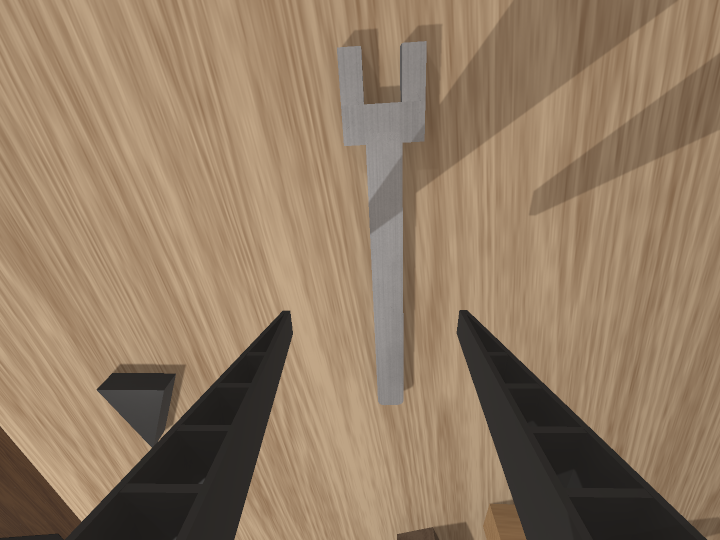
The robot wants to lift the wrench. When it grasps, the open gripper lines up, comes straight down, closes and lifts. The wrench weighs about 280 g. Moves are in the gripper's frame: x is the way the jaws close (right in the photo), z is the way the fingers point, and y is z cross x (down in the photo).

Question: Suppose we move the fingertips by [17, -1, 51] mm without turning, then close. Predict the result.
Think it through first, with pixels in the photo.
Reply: Open fingertips: [341, 268] and [467, 267]
Their height above the table: 3 mm
Way in: clear.
The fingers overlap it by 7 mm from their tips.
Width at the pads: 17 mm
Once gripped, the pads press on it head-on.
Weight: about 280 g
Center of mass: [386, 246], 13 mm horizontally from the middle of where it's gripped
The pads can hold that.
Answer: It's held firmly, and lifts cleanly.

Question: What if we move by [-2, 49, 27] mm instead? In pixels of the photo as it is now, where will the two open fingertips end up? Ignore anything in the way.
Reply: [306, 368] and [432, 368]

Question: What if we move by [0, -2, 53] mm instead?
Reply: [310, 264] and [435, 263]
